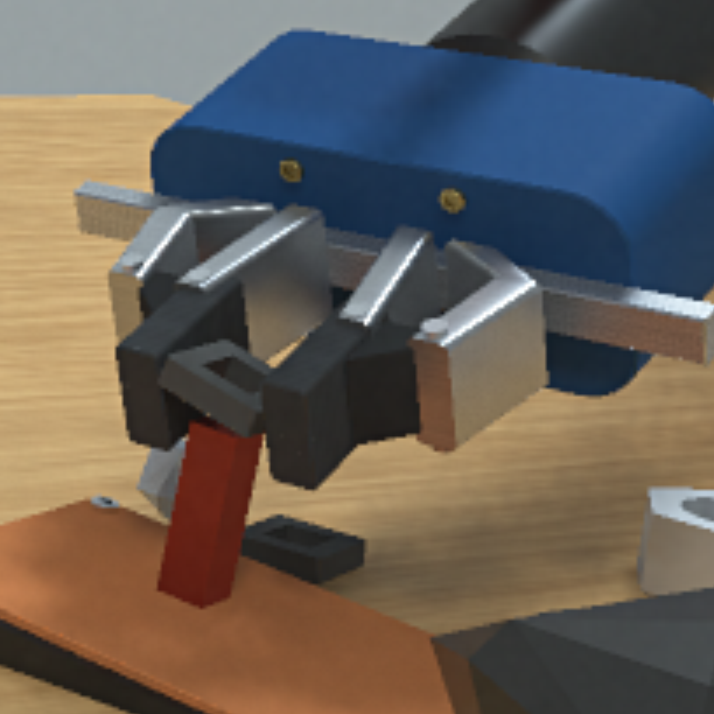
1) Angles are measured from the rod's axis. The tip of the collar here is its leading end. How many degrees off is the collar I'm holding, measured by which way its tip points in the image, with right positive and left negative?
-10°
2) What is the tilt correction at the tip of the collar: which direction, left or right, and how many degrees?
Right, 10°
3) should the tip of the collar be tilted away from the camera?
no
